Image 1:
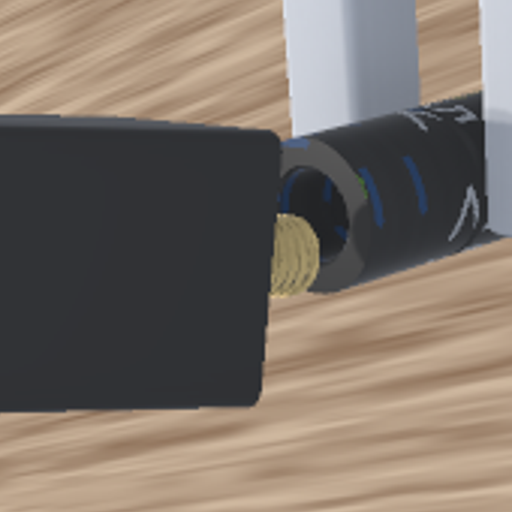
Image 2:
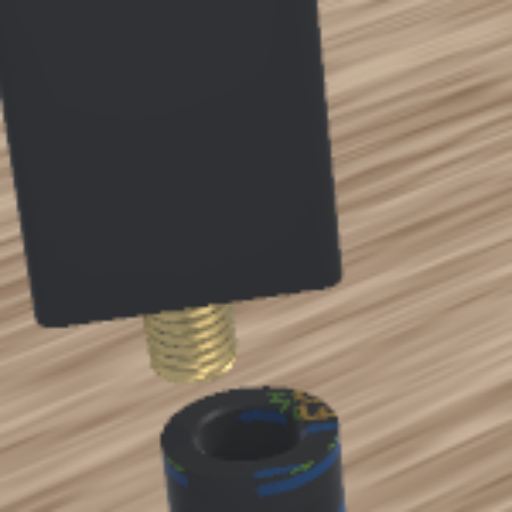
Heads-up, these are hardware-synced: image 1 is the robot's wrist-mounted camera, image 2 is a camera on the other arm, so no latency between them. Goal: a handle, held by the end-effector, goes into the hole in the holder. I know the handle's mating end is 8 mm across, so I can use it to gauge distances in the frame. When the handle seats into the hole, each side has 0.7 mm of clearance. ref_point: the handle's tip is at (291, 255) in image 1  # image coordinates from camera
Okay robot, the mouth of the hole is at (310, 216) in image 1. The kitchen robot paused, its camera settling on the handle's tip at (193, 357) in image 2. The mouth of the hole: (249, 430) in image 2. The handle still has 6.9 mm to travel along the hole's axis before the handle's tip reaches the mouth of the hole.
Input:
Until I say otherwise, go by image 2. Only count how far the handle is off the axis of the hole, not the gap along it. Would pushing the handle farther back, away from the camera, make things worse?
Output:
Yes

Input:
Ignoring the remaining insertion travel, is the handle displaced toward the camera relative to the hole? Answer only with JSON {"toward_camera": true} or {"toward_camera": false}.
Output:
{"toward_camera": false}

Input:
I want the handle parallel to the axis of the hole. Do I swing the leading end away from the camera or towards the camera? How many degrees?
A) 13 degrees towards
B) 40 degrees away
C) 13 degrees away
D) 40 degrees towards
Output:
A

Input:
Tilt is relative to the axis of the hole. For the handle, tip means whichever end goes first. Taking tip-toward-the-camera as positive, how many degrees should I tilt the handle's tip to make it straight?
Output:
13 degrees

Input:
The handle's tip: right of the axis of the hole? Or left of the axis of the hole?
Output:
Left

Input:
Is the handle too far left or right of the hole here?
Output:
left
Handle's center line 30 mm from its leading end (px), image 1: (43, 255)
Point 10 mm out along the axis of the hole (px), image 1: (235, 237)
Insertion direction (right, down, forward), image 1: [0.82, -0.22, 0.53]
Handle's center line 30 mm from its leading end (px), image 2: (156, 59)
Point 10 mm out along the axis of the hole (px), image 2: (239, 328)
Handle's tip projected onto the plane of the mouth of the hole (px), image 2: (201, 425)
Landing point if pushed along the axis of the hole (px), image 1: (342, 240)

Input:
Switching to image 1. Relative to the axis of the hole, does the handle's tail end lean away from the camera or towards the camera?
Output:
Towards

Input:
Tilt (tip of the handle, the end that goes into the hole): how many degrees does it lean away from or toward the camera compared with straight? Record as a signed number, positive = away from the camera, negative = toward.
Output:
5°
